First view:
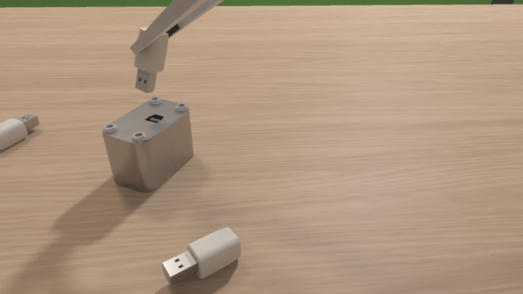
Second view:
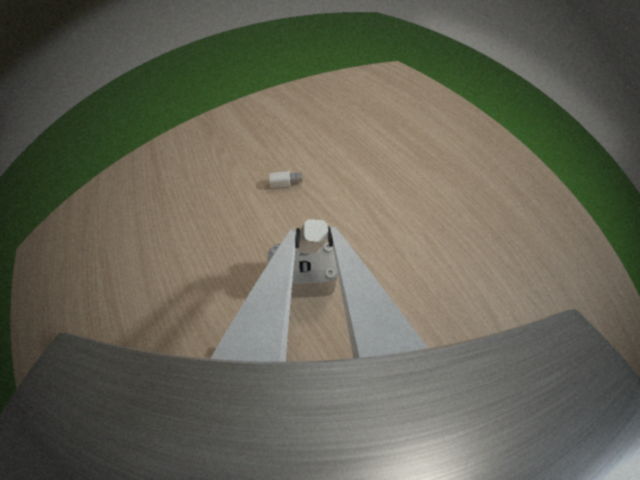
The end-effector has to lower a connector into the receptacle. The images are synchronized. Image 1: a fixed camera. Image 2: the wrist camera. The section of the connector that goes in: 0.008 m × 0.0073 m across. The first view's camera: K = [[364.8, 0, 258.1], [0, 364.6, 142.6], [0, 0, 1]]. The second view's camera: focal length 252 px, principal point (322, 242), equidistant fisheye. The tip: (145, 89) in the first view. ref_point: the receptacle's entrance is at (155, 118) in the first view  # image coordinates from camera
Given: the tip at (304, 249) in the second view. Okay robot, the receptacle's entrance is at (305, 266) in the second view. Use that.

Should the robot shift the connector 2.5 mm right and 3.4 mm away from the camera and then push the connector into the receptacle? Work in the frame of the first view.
Not yet. That move goes the wrong way. Tilt the connector's back end 16° left and 3° toward the camera, pivoting on its tip. Shift the connector 2.5 mm right and 3.4 mm toward the camera. Then guide it straight in.
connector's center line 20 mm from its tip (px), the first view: (151, 53)
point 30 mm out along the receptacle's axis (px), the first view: (147, 66)
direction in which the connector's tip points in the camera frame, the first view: [-0.27, 0.88, 0.40]
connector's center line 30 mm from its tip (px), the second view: (315, 231)
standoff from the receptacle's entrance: 16.1 mm
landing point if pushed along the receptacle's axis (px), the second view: (306, 260)
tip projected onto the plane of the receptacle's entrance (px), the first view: (150, 116)

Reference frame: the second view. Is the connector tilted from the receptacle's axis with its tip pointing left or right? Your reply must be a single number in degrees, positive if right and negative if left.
-12

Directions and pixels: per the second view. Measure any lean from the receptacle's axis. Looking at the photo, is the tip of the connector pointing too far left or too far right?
It's pointing too far left.

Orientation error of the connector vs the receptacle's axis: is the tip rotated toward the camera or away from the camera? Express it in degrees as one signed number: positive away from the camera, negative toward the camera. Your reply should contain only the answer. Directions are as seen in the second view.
+11

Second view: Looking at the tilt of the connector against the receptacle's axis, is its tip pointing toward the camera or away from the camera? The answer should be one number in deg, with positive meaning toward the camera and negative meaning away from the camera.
-11
